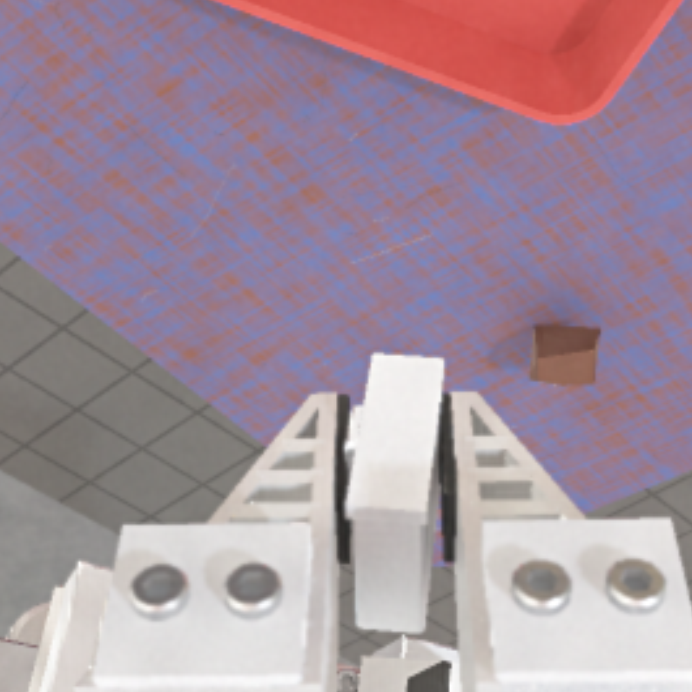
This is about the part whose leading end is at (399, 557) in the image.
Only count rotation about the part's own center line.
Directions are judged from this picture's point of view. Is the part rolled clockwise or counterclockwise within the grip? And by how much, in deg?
7.0° clockwise
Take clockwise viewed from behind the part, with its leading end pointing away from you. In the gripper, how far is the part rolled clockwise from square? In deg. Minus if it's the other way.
7.0
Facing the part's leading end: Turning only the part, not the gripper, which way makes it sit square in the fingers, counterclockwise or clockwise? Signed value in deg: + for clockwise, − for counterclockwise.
7.0
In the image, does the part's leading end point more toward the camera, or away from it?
away
